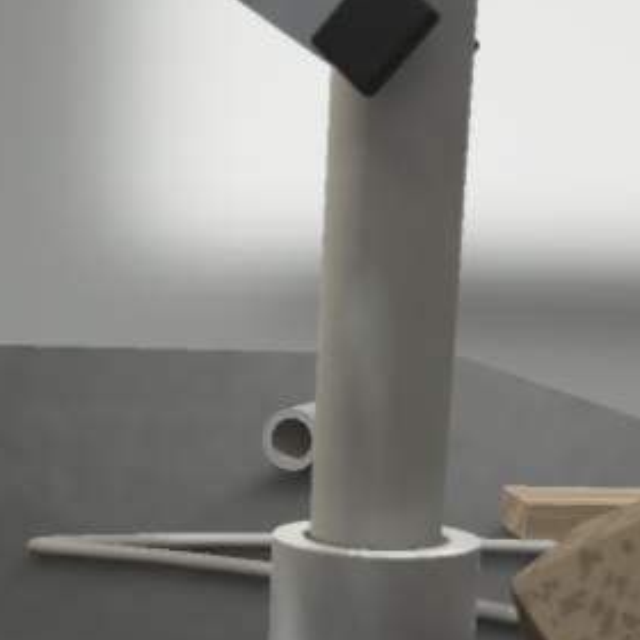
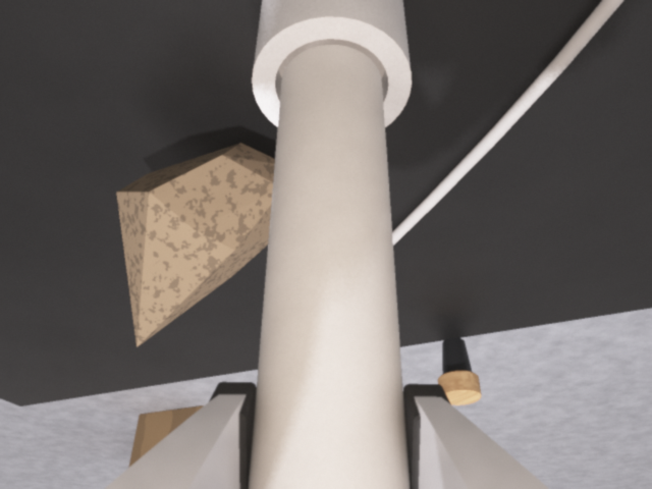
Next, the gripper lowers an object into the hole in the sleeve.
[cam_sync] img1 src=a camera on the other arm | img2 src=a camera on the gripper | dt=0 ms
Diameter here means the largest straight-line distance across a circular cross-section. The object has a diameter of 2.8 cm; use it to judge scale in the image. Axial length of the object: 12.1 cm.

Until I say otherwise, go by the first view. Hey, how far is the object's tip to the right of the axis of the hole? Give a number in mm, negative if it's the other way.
-0.2
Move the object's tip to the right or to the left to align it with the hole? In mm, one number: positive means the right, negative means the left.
0.2
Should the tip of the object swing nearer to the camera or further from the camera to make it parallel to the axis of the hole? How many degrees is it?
0°
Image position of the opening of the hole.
(376, 536)
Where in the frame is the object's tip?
(375, 535)
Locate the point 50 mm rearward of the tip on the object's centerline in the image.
(388, 294)
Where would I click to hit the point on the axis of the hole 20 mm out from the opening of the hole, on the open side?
(381, 442)
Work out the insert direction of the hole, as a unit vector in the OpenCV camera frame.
[-0.02, 0.97, 0.26]
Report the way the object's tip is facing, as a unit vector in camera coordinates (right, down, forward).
[-0.02, 0.97, 0.25]
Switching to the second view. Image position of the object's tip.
(331, 87)
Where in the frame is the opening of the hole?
(331, 87)
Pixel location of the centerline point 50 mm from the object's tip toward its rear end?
(330, 233)
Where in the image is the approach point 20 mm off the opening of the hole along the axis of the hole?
(331, 139)
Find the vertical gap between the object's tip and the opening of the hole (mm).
0.2 mm
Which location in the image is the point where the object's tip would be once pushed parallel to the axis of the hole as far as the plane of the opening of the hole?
(331, 87)
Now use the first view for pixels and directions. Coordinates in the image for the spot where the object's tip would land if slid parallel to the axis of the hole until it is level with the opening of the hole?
(375, 536)
